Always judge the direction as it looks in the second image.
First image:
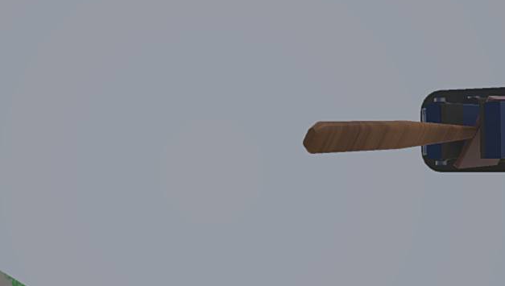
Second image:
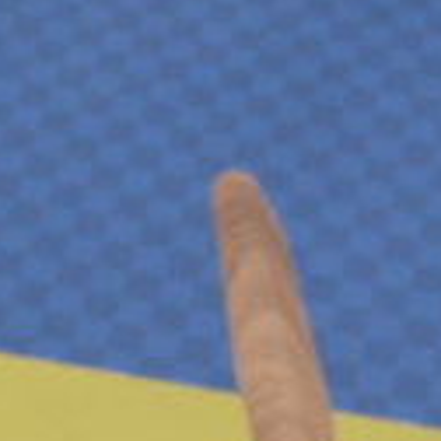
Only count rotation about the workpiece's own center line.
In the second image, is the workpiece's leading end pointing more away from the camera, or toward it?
away
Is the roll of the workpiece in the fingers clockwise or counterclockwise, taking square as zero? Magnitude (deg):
30° counterclockwise
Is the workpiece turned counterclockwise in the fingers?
yes
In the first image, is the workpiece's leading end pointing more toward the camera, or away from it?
toward
